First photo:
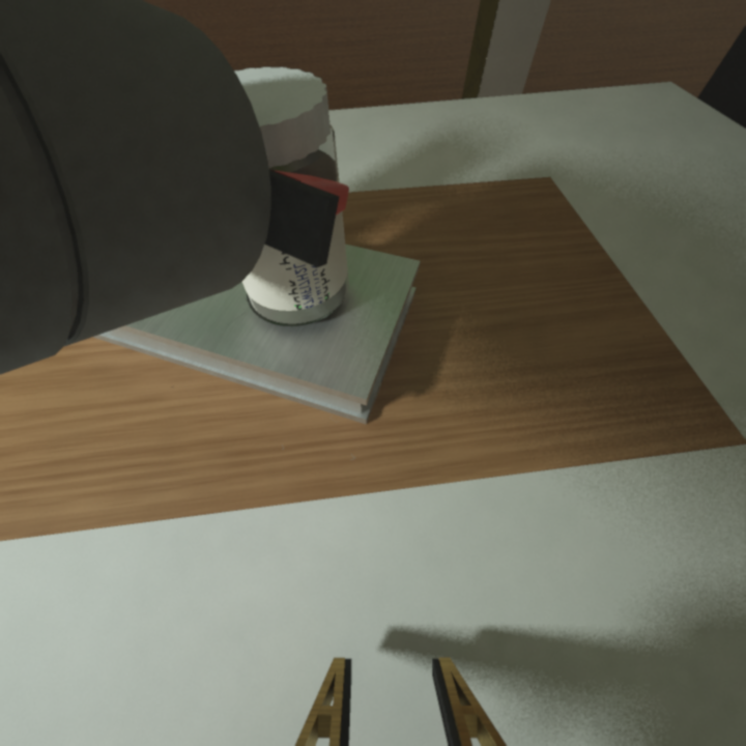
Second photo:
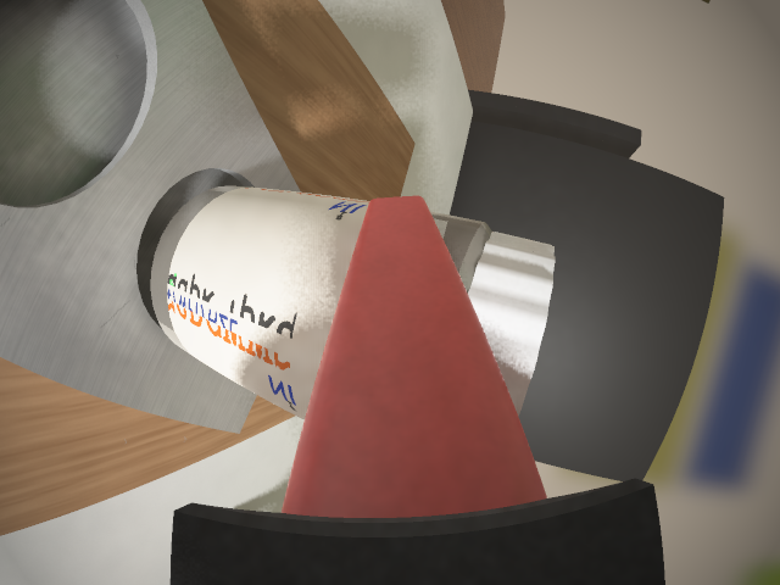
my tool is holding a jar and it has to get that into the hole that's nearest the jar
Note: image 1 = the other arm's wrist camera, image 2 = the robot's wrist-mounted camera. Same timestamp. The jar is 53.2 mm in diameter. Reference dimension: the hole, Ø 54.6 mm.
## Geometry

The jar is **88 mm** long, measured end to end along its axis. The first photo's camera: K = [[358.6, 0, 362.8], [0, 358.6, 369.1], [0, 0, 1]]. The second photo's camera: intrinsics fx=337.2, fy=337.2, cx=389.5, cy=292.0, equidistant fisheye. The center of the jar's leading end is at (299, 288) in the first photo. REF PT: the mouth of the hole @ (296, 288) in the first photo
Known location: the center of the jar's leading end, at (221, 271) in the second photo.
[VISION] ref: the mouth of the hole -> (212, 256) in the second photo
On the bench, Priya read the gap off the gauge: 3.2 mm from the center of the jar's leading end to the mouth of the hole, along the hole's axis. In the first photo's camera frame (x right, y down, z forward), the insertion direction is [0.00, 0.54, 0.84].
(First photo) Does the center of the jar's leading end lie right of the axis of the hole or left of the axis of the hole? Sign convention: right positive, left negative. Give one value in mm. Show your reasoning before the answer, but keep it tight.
Leading end at (299, 288), hole at (296, 288)
Gap along the axis ≈ 3.2 mm
Pushed straight in, it lands at (300, 292)
Its miss has a component of 3.1 px right
Scale that way ≈ 1.84 px/mm
Offset = 3.1 / 1.84 = 1.7 mm
Final answer: 1.7
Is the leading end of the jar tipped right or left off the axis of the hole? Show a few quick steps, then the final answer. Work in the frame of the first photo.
Leading end at (299, 288)
50 mm back along its center line: (278, 200)
If it were straight, that would be at (281, 201)
The difference has a component of 3.4 px left
At about 2.4 px/mm, that's 3.4 / 2.4 = 1.4 mm
Its rear end leans asin(1.4 / 50) = 2° that way, so its leading end points right
Final answer: right
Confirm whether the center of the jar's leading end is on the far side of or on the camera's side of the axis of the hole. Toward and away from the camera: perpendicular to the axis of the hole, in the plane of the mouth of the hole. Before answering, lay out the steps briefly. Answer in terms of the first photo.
The first photo: leading end at (299, 288), hole at (296, 288)
The second photo: leading end at (221, 271), hole at (212, 256)
Let g be the gap along the axis, d the offset away from the first photo's camera, and s the offset to the right in the first photo
s ≈ 1.7 mm
In the first photo it looks -0.5 mm out along the axis: 0.73 g + 0.69 d = -0.5
In the second photo it looks 3.6 mm across the axis (down is positive): -0.97 d - 0.25 s = 3.6
Solving: g = 3.2 mm, d = -4.1 mm
Final answer: camera's side
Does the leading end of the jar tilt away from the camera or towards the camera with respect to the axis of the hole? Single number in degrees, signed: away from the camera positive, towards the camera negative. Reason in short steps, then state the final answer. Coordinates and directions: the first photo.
If it were straight, the jar would be seen about 46° from end-on
It's seen about 48° from end-on
Its rear end leans 48 - 46 = 2° away from the camera, so its leading end points towards the camera
Final answer: -2
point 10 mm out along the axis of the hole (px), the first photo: (293, 274)
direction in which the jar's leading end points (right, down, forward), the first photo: [0.04, 0.55, 0.83]
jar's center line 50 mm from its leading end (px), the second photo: (360, 317)
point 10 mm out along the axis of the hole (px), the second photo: (233, 263)
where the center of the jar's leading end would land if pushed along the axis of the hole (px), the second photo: (215, 269)
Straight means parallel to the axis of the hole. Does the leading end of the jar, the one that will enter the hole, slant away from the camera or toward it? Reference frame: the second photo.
away
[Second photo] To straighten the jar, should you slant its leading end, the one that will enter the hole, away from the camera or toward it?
toward
